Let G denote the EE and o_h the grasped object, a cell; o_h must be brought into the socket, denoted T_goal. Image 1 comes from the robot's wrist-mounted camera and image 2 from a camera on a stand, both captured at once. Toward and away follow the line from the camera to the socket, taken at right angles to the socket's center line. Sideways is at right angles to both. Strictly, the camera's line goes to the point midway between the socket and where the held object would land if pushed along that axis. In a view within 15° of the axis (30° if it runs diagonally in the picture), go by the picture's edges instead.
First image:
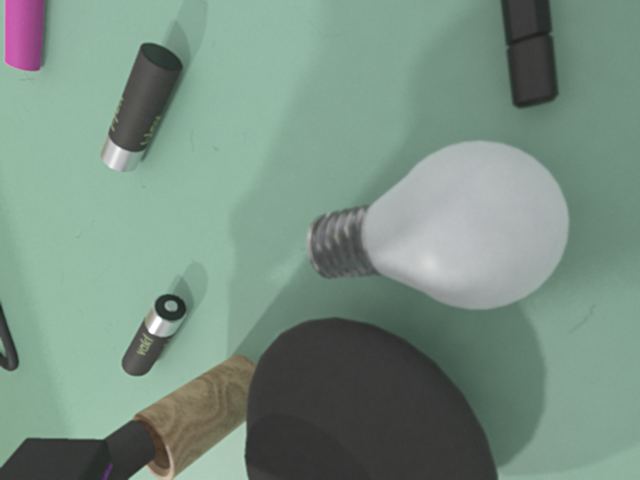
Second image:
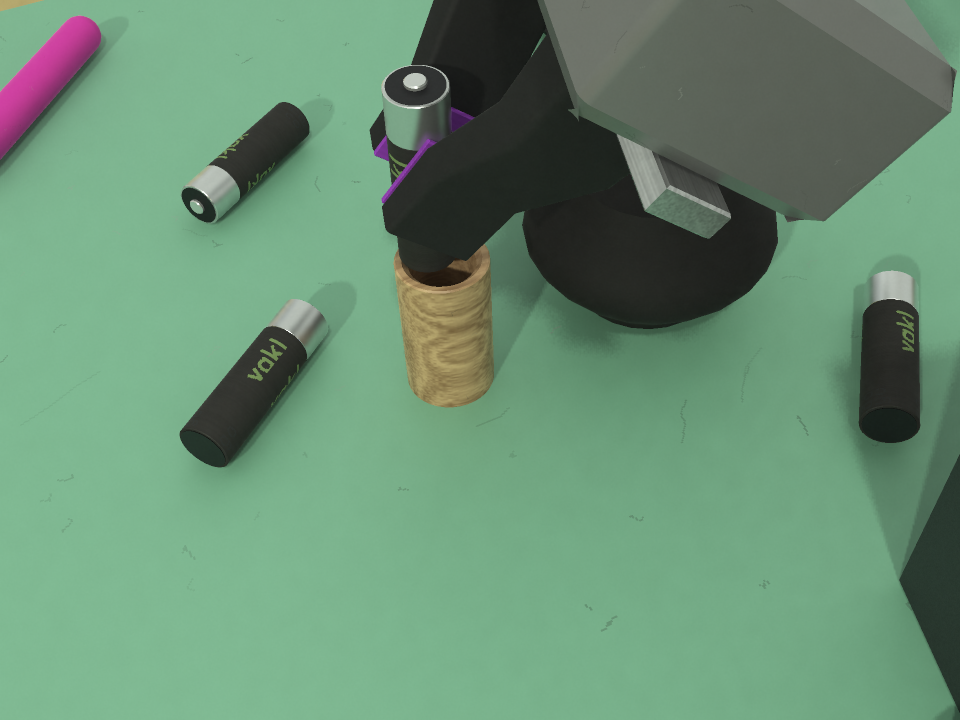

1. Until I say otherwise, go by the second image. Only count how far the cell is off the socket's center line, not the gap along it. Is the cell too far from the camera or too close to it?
Too far from the camera, by 2 mm.
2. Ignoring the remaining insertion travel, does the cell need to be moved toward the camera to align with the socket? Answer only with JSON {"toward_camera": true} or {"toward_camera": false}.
{"toward_camera": true}
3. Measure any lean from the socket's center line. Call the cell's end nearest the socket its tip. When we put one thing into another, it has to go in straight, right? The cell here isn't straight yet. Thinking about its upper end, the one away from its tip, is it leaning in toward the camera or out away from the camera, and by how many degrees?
In toward the camera, 5 degrees.
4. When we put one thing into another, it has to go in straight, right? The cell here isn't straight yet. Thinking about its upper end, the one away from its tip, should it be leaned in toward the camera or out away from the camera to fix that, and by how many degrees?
Out away from the camera, 5 degrees.
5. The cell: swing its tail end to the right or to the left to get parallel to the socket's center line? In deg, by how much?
1° left
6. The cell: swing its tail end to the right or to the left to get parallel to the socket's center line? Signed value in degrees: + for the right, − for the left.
-1
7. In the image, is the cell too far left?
Yes
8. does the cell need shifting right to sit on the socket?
yes
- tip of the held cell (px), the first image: [143, 438]
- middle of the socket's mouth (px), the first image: [151, 448]
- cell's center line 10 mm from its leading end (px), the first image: [113, 461]
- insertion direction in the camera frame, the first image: [0.58, -0.23, 0.78]
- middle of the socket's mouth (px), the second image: [441, 258]
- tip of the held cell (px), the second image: [428, 251]
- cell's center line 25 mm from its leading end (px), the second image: [422, 175]
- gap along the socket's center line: 1 mm
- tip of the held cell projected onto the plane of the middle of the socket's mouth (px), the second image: [428, 253]
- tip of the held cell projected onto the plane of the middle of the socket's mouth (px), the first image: [145, 437]
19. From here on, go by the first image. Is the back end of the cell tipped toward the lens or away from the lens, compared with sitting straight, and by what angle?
Away from the lens, 3°
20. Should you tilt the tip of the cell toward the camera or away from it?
away
